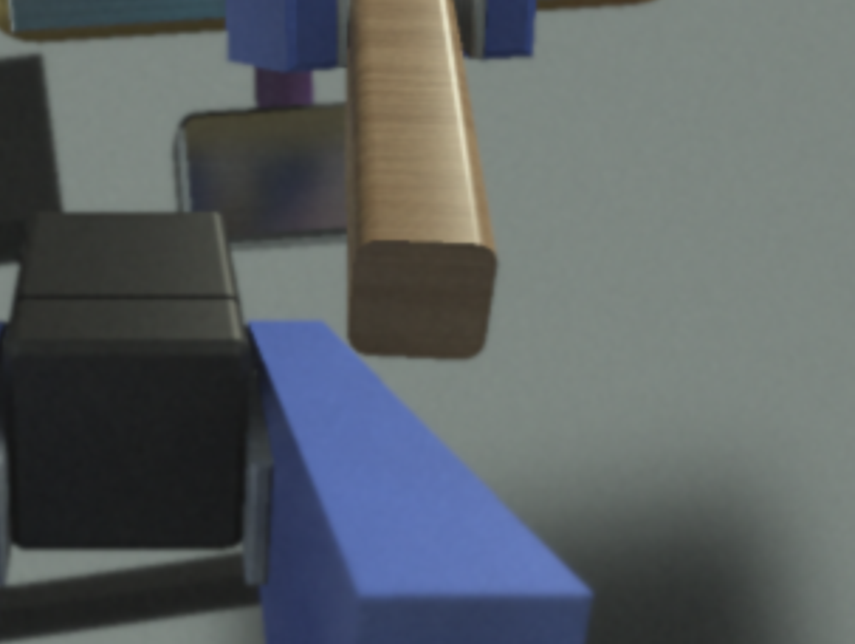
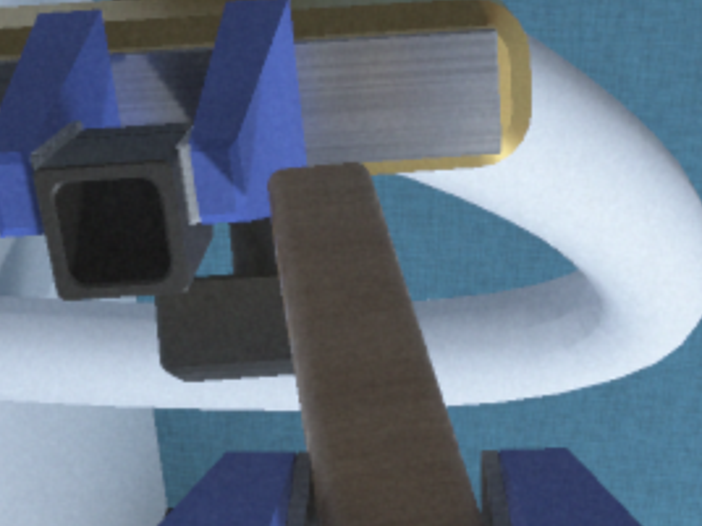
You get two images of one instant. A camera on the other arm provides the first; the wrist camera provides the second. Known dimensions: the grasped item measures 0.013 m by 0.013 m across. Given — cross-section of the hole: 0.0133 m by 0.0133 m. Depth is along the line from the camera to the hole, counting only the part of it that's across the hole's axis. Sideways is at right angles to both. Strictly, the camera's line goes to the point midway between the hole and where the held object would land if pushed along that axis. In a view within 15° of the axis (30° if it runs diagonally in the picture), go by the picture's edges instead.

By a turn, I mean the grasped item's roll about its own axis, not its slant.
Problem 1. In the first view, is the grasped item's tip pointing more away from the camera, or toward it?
Toward
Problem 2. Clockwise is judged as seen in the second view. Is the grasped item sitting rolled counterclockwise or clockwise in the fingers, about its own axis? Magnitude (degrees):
Counterclockwise, 2°
